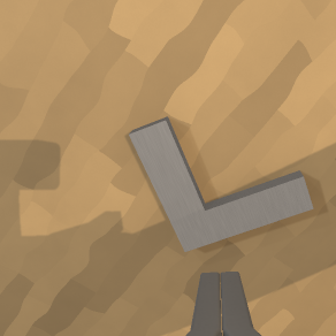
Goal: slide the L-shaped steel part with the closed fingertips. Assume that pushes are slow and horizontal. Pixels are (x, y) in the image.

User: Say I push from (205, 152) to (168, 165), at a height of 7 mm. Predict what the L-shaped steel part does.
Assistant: It slides, and turns counterclockwise by about 20° (seen from above).
